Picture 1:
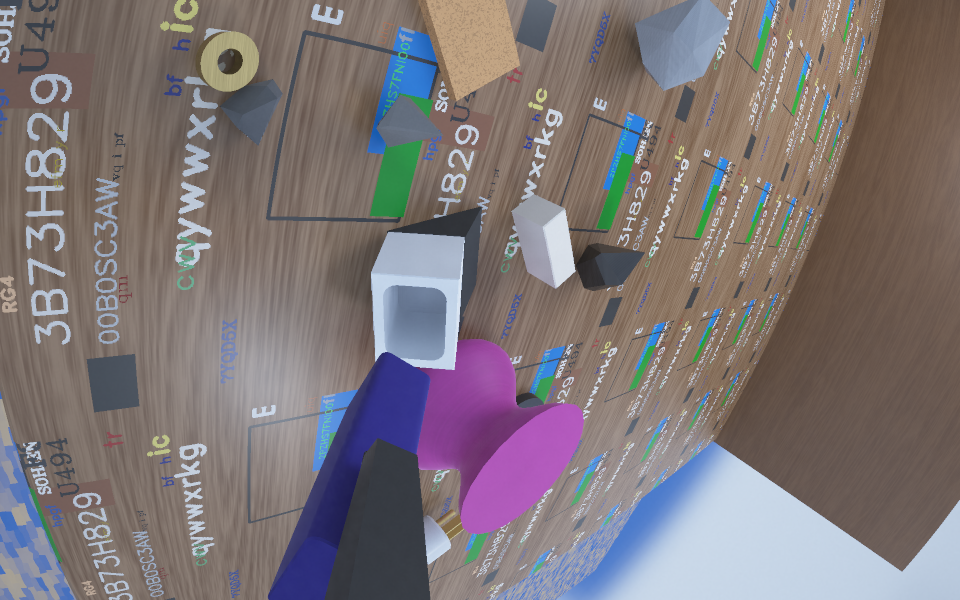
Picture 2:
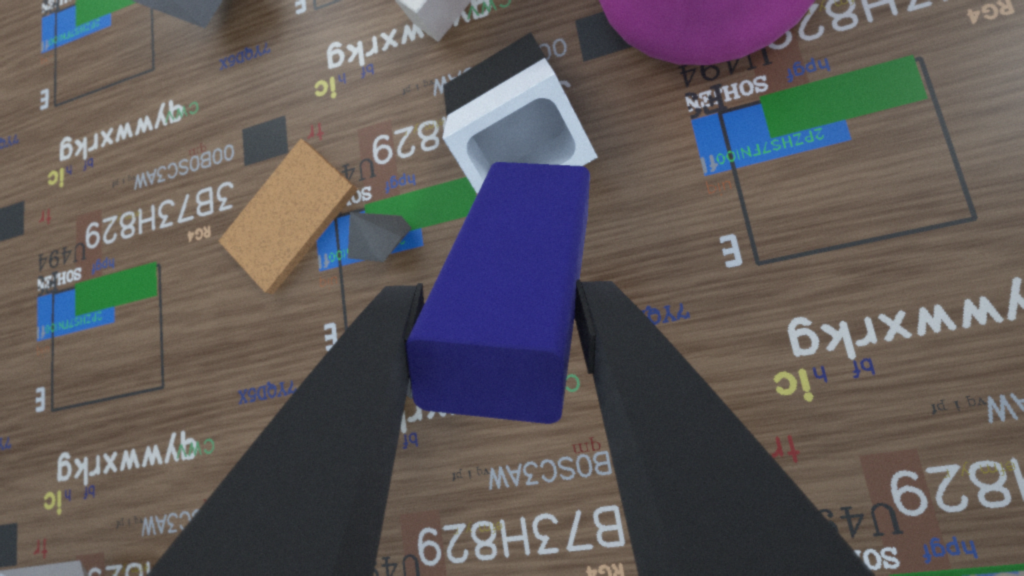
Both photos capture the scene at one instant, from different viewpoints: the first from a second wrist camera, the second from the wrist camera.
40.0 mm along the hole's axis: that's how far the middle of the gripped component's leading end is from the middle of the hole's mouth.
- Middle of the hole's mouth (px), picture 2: (521, 148)
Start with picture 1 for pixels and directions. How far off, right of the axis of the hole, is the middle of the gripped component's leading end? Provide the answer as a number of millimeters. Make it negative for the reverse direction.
-4
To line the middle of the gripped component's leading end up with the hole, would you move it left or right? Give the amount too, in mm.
Right, 4 mm
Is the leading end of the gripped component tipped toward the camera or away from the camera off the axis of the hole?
Away
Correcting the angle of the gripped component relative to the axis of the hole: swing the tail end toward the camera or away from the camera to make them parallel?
Away
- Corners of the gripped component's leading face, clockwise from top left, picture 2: (491, 162), (589, 166), (586, 222), (493, 217)
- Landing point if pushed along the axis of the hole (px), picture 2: (530, 156)
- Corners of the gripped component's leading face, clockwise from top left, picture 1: (384, 349), (432, 377), (390, 436), (346, 411)
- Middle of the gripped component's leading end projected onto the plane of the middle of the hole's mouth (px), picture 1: (404, 326)
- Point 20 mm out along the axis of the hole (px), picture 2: (524, 164)
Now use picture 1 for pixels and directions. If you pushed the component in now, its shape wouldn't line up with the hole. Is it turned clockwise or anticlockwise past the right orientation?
It's turned clockwise past it.
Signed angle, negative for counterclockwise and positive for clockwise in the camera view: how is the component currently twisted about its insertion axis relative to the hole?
29°
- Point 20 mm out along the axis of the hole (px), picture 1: (407, 356)
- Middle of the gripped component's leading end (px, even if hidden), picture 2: (539, 192)
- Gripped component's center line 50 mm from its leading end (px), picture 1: (356, 491)
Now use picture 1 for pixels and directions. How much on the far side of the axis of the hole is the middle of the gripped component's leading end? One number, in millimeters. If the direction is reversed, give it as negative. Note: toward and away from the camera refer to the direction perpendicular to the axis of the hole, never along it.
2
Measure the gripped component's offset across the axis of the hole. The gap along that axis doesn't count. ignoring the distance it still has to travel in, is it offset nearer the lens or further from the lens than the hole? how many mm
further from the lens, 2 mm
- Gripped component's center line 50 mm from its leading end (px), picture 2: (512, 285)
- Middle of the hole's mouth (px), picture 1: (414, 324)
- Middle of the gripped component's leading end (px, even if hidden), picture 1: (387, 395)
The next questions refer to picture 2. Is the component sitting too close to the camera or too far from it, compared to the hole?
Too far
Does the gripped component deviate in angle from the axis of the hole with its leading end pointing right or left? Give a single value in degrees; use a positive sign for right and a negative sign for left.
13
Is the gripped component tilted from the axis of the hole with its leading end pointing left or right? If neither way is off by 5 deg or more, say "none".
Right
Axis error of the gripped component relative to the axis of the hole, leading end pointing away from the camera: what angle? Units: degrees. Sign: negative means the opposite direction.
-4
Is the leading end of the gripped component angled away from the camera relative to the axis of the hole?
No
